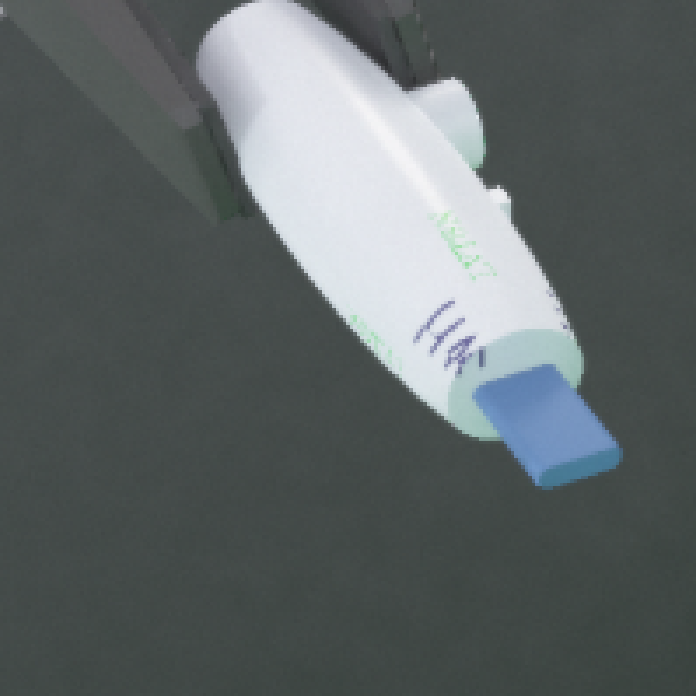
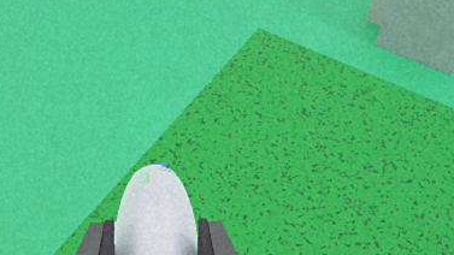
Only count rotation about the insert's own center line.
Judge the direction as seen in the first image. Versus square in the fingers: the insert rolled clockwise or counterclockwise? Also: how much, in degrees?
Clockwise, 14 degrees
